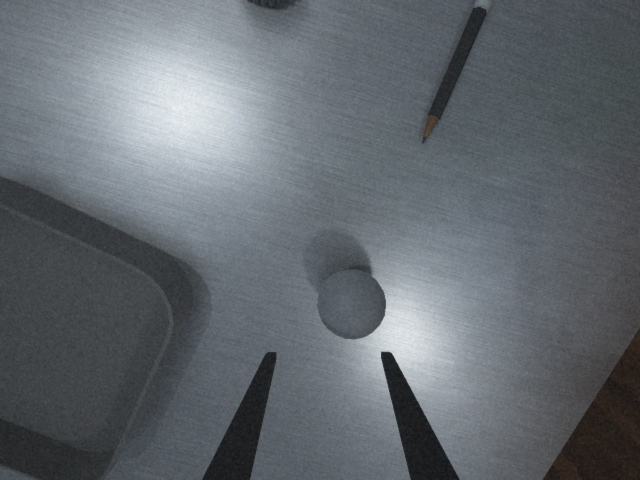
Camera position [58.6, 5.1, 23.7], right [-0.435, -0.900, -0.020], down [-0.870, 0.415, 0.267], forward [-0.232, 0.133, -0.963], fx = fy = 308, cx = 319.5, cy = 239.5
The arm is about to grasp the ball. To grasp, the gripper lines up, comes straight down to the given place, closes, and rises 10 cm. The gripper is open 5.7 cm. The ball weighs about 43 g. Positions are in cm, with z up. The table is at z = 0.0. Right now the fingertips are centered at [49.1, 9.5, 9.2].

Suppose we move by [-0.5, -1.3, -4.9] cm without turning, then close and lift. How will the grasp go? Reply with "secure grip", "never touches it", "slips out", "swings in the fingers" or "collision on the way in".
slips out

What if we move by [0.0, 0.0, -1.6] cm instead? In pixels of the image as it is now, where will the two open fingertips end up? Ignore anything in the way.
[280, 337] and [376, 337]

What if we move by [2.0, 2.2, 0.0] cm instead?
[223, 340] and [328, 340]
